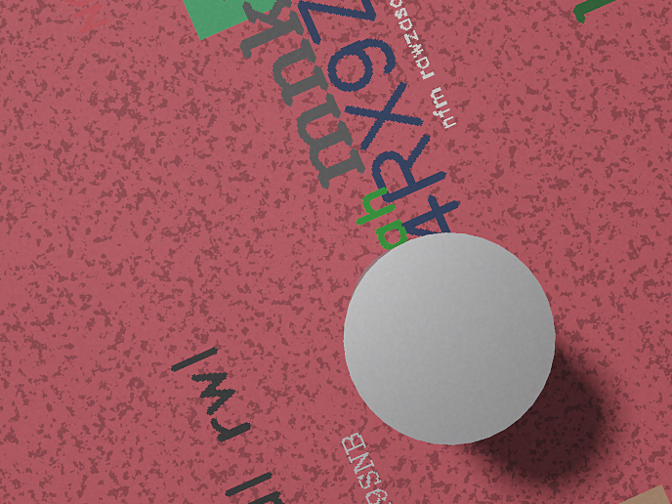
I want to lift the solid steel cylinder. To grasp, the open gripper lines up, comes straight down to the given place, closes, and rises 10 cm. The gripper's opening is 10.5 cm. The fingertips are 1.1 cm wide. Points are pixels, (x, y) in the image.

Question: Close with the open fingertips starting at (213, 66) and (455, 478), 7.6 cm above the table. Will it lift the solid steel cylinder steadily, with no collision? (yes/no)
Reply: no
